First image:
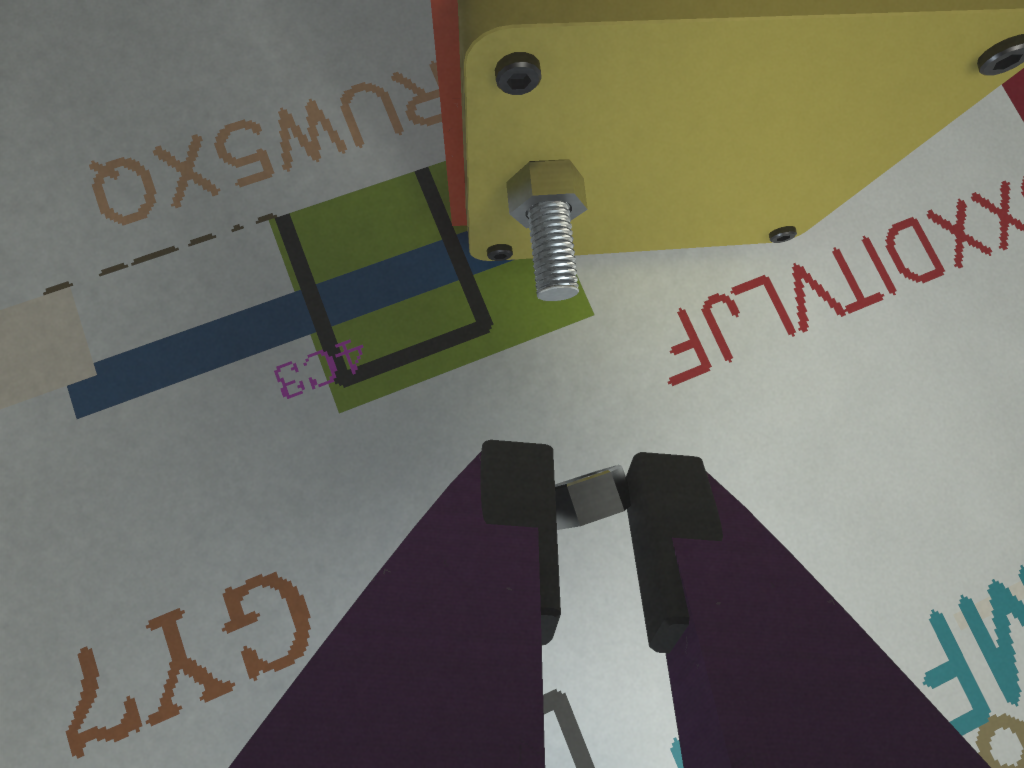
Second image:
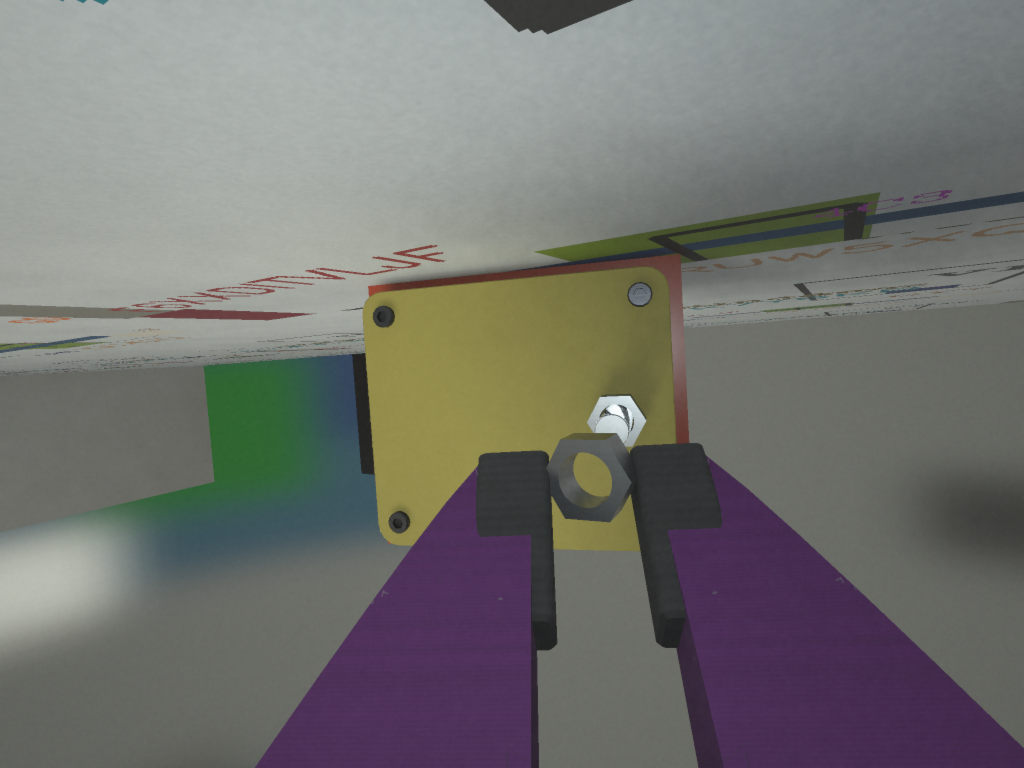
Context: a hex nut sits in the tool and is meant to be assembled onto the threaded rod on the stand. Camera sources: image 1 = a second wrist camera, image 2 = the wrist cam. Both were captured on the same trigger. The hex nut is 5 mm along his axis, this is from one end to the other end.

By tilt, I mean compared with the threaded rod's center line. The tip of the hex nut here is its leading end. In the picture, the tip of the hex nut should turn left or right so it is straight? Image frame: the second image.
left
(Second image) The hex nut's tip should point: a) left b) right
a
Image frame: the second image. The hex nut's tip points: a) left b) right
b
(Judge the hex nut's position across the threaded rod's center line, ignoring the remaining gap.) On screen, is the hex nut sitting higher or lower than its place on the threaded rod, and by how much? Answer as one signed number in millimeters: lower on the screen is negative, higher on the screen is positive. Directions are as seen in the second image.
-1.2 mm
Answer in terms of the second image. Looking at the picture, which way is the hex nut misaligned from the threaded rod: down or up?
Down
